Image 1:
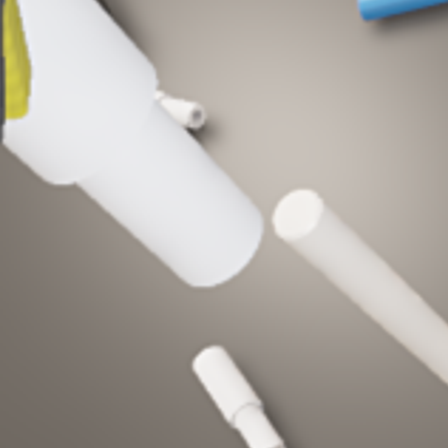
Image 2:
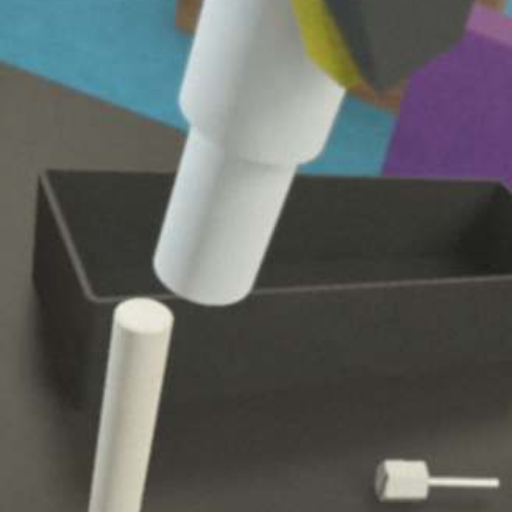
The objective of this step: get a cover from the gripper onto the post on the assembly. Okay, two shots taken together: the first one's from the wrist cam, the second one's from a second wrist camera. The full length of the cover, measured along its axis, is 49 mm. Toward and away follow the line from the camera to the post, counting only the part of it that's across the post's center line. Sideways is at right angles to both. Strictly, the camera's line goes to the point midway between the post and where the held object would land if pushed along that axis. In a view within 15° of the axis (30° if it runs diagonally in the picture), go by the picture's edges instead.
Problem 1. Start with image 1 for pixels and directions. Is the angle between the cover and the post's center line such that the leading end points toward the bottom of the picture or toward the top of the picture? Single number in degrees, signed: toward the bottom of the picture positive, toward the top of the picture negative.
5

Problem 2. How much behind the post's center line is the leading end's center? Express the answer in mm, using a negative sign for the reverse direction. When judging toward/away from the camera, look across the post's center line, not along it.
3.0

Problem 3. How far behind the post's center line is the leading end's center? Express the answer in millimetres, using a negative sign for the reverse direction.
3.0

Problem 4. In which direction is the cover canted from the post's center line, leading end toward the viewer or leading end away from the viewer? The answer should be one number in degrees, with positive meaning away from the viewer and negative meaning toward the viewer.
-7

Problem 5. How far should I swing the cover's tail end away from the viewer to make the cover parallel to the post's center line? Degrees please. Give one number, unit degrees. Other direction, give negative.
-7
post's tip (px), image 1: [295, 213]
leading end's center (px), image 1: [220, 244]
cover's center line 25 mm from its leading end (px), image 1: [53, 79]
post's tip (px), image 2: [144, 313]
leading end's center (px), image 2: [203, 272]
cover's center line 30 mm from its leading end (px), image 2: [285, 21]
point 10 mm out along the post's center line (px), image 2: [157, 230]
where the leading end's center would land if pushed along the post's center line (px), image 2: [200, 288]
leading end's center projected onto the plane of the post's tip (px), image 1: [231, 253]
